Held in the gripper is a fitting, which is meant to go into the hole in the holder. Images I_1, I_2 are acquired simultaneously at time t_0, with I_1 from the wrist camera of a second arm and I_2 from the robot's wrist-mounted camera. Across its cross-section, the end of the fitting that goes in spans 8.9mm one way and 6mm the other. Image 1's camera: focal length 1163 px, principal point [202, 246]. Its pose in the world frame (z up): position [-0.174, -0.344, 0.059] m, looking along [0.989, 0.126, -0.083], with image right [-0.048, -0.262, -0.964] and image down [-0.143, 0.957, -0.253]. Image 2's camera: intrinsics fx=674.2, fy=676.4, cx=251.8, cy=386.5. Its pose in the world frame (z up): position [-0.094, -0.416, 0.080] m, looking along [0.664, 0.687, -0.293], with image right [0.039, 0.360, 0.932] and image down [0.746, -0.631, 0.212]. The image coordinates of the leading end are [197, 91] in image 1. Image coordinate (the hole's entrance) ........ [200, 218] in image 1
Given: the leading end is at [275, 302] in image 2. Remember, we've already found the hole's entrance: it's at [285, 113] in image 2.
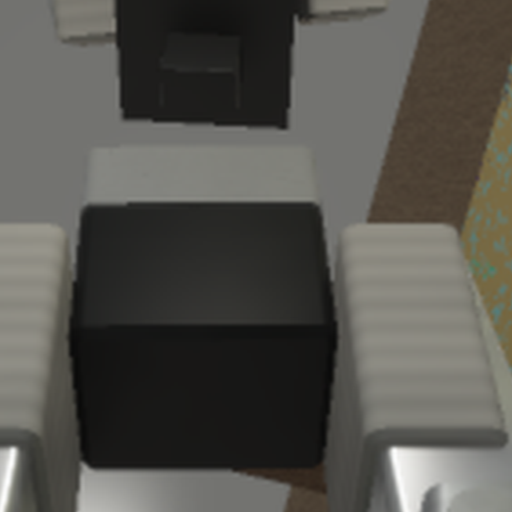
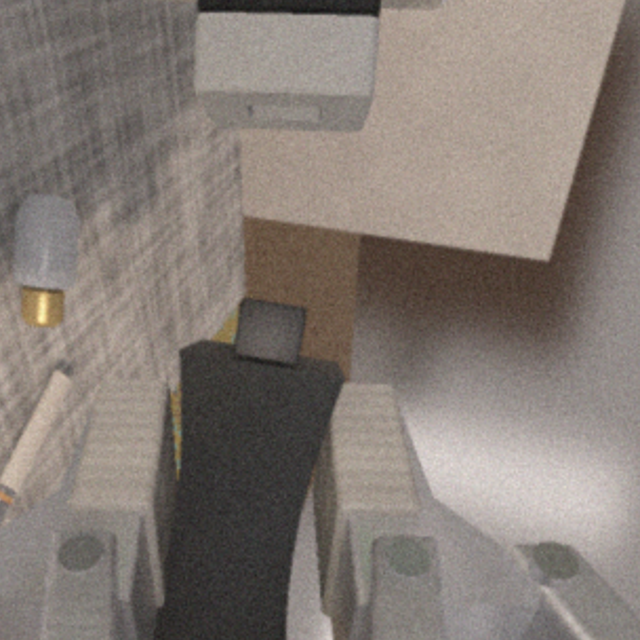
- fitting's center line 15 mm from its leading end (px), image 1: [210, 22]
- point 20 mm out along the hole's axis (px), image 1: [198, 99]
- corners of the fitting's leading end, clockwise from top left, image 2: [243, 297], [246, 297], [306, 307], [306, 308]
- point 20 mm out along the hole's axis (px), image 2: [276, 271]
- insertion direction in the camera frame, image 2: [0.05, -0.99, -0.14]
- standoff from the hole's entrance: 24.1 mm
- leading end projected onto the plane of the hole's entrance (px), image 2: [286, 116]
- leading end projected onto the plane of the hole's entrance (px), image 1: [199, 231]
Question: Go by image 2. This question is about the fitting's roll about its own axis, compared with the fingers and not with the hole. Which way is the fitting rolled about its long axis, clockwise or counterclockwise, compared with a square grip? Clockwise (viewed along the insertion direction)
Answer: counterclockwise
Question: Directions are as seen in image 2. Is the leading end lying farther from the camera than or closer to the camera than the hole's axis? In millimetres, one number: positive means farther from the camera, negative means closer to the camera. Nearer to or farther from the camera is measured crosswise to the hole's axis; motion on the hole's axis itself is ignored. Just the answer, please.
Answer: 1.7
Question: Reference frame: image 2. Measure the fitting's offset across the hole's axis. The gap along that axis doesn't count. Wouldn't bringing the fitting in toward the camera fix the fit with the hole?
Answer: Yes
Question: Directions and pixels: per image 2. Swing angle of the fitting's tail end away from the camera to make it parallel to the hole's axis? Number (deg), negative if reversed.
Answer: 0
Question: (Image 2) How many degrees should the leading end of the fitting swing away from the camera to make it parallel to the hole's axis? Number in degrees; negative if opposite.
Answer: 0
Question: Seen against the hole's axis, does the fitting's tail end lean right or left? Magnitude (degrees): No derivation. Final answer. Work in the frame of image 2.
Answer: left, 6°
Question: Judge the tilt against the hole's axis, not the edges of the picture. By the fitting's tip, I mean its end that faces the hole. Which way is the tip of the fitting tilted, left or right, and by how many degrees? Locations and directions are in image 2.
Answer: Right, 6 degrees
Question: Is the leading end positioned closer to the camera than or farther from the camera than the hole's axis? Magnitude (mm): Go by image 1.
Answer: farther, 1.7 mm
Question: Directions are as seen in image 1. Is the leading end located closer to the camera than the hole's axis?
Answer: no
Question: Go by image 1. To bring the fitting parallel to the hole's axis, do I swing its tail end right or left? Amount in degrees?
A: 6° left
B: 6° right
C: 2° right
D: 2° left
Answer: A
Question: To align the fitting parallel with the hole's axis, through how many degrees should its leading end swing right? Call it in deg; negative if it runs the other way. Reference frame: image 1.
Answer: 6
